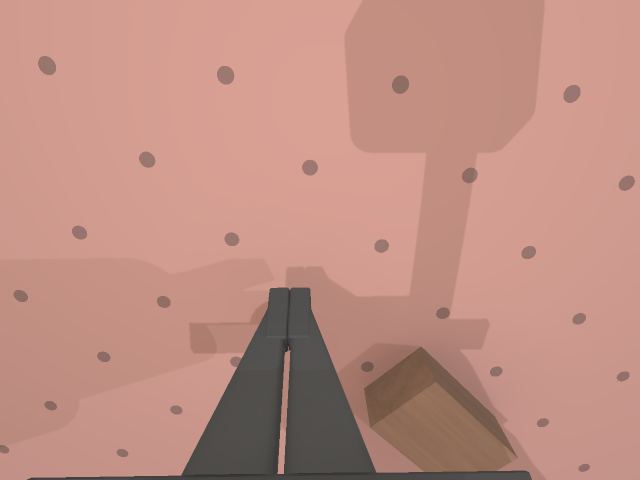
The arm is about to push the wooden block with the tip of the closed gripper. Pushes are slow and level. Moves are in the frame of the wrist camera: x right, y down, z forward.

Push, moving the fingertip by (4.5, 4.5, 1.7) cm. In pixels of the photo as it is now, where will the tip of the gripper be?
(415, 408)

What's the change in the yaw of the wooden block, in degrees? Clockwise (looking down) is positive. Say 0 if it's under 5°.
0

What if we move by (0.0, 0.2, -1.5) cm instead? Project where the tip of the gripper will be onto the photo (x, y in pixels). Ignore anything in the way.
(286, 310)

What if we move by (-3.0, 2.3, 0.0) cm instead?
(199, 365)

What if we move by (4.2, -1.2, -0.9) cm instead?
(429, 260)
